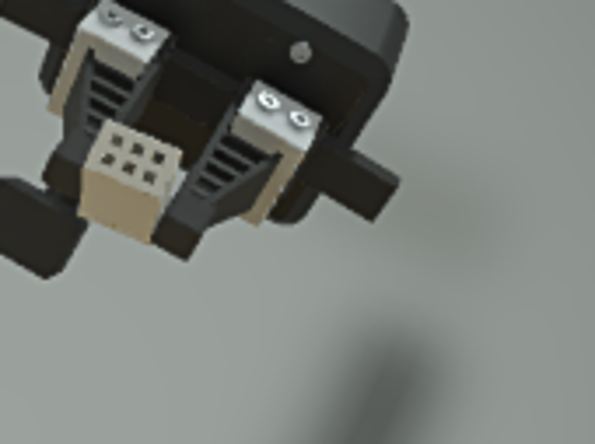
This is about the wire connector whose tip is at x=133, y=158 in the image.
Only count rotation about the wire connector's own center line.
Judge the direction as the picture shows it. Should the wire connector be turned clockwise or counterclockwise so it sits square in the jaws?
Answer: clockwise
